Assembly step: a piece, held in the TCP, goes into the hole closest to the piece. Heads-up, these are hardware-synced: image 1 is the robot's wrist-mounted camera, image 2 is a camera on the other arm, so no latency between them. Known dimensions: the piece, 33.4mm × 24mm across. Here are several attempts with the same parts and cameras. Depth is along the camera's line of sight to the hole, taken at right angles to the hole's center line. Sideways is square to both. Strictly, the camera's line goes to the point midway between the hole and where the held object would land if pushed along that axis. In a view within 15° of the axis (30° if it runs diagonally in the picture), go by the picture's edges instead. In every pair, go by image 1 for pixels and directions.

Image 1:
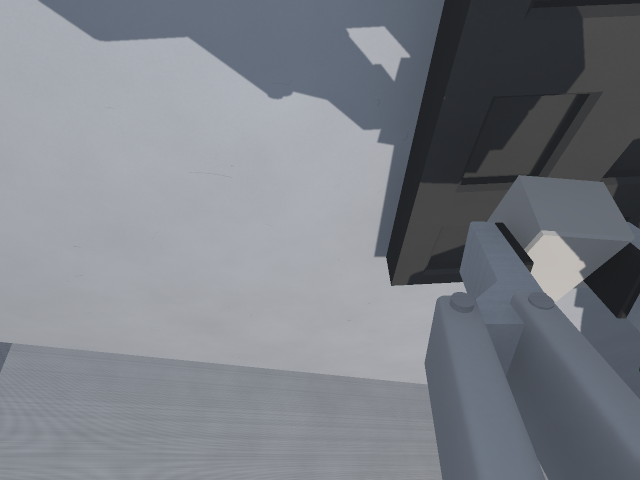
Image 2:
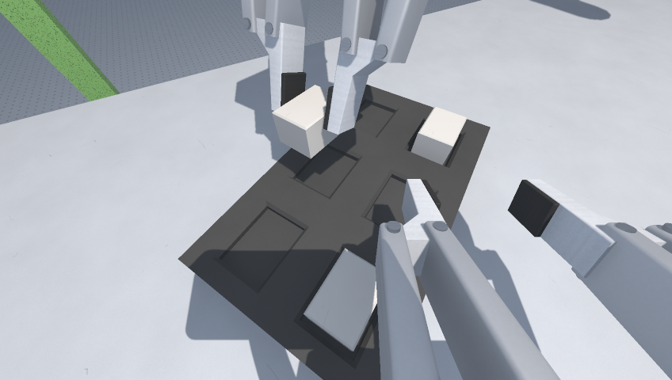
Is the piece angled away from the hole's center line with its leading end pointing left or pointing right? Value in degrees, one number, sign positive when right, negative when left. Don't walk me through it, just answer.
+2

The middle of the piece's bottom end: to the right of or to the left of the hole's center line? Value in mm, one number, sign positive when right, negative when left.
-5.9
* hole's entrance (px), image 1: (519,148)
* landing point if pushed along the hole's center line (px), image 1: (500,154)

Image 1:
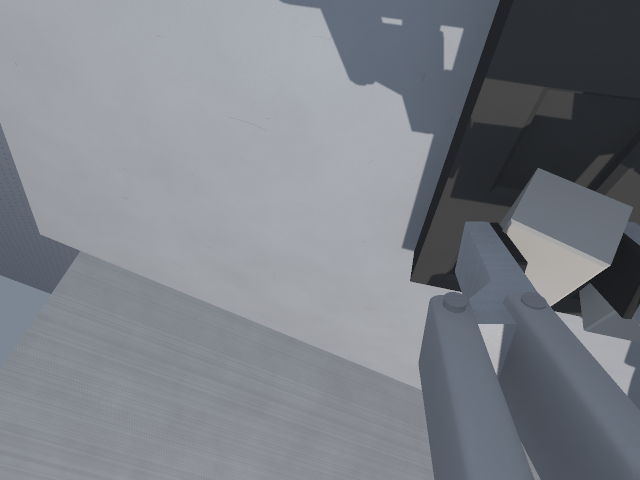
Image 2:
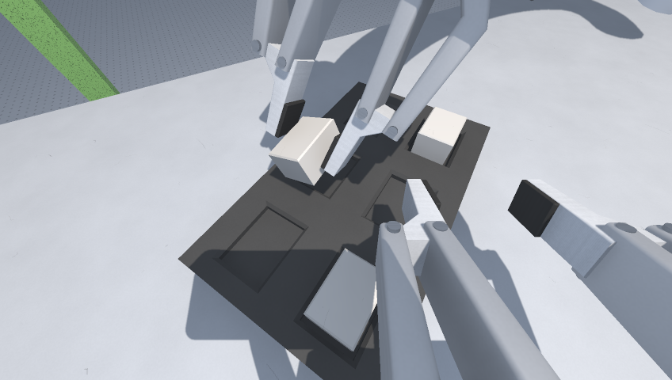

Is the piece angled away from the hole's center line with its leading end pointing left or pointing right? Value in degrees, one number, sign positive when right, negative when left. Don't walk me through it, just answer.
+21

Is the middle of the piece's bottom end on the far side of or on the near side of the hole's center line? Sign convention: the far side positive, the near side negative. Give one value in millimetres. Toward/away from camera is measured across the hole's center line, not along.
+9.3

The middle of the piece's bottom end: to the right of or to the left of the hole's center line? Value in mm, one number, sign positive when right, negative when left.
-5.6
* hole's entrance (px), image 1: (570,156)
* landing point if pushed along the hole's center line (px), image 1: (551,181)

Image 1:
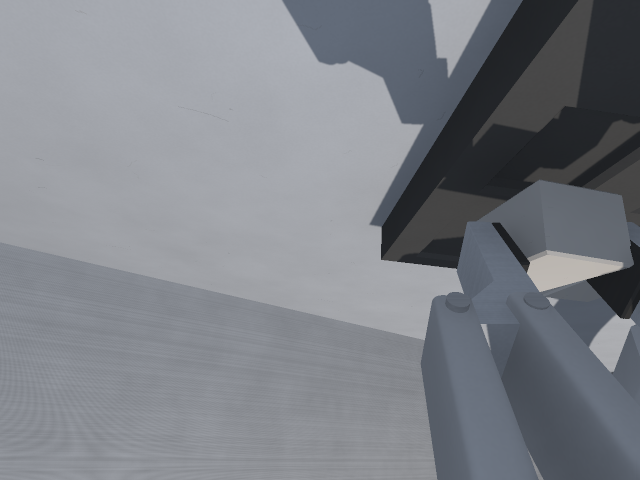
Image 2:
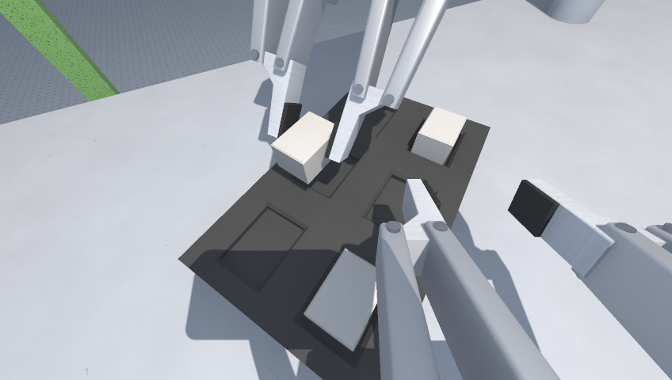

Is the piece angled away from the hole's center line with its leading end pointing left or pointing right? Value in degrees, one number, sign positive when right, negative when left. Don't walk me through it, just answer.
+2

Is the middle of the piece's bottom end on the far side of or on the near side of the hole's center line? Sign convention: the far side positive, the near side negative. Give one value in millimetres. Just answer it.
+2.3

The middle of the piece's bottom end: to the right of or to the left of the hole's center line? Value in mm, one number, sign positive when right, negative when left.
-9.9
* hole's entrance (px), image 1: (568,164)
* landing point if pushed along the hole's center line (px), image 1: (531,175)

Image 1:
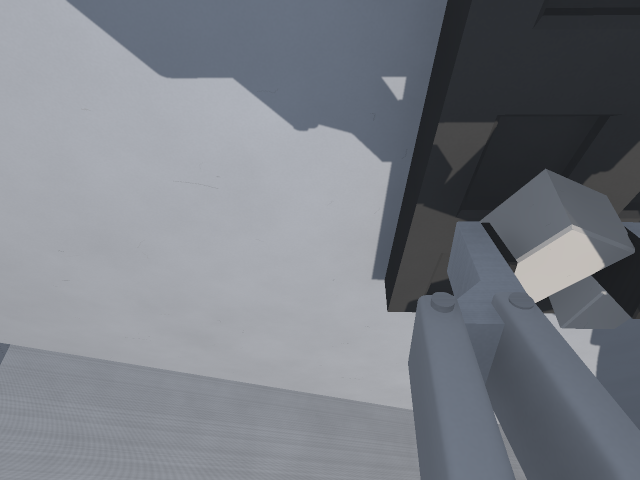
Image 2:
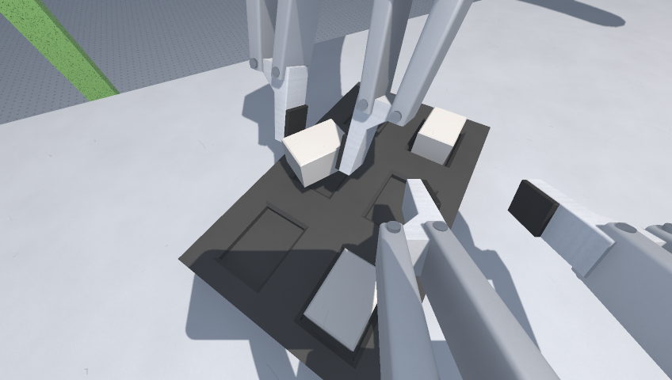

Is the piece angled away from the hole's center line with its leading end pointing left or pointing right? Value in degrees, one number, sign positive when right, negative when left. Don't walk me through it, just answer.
0

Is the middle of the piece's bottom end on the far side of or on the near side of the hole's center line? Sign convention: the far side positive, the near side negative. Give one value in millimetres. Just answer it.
+6.4

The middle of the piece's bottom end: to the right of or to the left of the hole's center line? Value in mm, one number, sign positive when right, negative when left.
-4.4
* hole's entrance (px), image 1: (528,173)
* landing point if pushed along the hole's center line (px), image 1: (517,191)

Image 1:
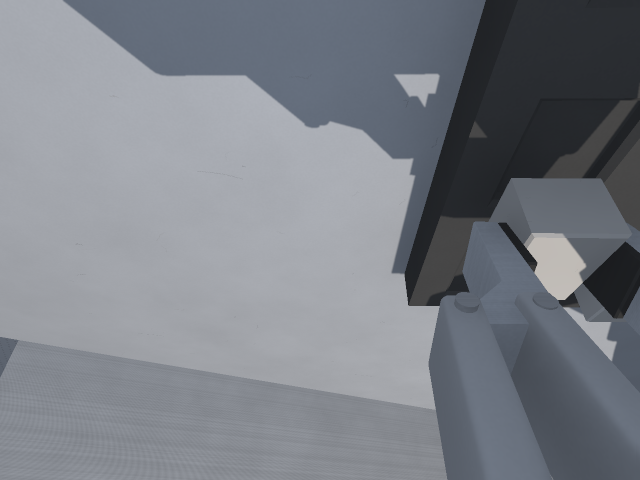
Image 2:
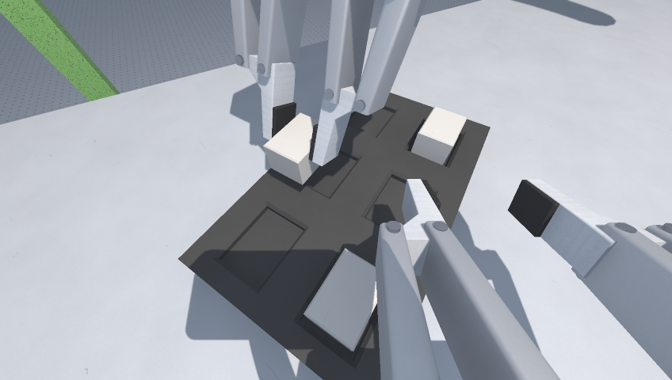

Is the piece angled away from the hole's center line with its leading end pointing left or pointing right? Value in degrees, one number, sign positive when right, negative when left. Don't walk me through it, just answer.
0

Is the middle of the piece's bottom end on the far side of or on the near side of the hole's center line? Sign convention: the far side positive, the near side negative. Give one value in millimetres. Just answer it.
+3.3

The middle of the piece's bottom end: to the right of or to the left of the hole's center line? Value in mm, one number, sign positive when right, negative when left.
-14.5
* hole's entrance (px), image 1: (565,161)
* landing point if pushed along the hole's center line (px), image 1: (518,187)

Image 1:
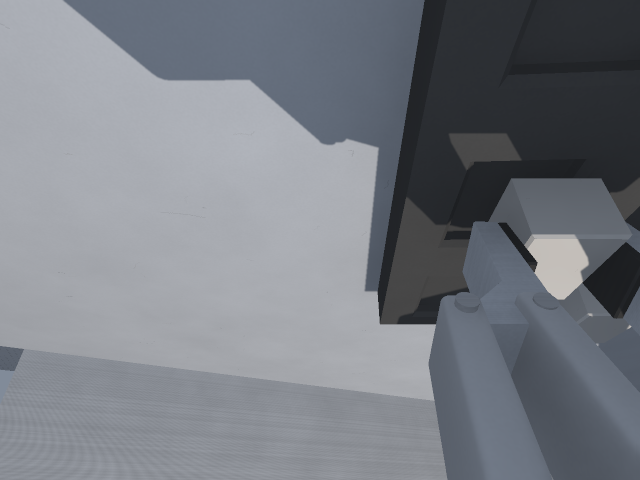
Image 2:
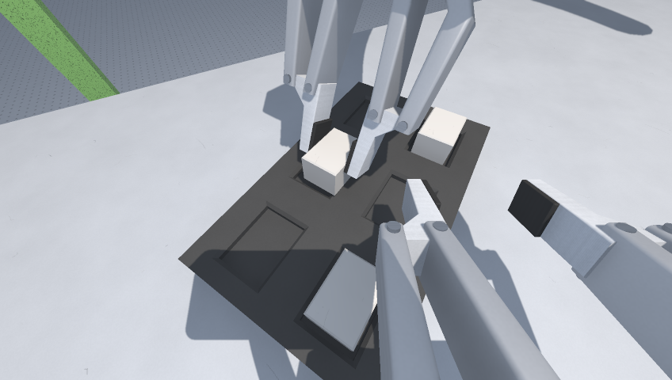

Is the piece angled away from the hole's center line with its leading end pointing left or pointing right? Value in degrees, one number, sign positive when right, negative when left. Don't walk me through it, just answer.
-1

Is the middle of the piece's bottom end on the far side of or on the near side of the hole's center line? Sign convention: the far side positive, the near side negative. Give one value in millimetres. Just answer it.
+5.0

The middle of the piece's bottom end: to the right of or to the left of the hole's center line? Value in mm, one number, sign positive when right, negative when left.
+5.4
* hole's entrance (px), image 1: (506,210)
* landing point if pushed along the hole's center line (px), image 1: (528,213)
